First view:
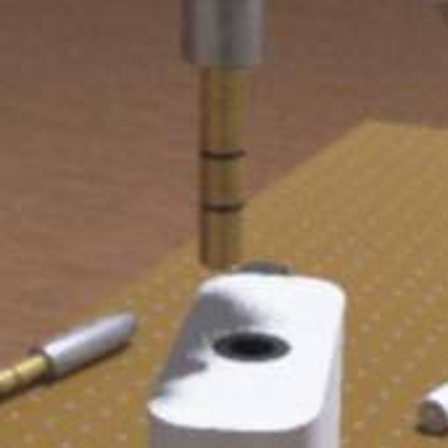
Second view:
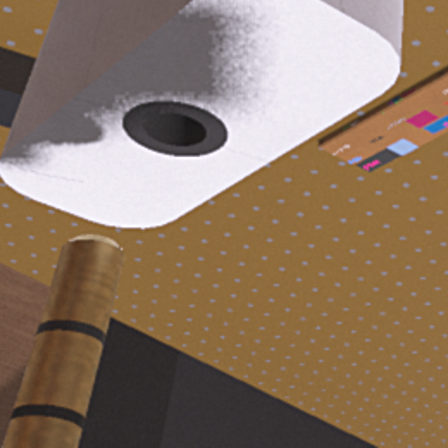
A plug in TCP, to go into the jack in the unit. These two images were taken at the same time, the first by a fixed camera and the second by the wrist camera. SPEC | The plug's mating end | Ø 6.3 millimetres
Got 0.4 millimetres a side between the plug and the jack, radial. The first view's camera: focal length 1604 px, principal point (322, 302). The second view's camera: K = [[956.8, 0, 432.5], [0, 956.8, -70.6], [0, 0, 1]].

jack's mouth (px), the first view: (251, 347)
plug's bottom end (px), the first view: (221, 266)
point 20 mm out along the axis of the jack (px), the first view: (253, 218)
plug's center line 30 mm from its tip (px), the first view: (222, 57)
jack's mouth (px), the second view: (175, 129)
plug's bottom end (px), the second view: (96, 244)
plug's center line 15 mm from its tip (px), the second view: (53, 397)
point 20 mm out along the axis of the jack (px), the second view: (134, 305)
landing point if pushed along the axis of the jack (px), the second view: (127, 128)
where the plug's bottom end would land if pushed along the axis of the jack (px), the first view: (220, 355)
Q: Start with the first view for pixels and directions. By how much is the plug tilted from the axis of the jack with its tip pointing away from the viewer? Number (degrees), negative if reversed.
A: 0
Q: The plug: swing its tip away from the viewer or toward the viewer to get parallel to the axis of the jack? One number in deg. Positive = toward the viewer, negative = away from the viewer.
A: 0
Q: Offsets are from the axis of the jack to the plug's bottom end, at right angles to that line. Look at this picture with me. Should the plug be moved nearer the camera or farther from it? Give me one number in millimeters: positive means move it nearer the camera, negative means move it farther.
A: -3.1 mm
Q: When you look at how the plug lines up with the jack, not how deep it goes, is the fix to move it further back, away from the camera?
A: Yes
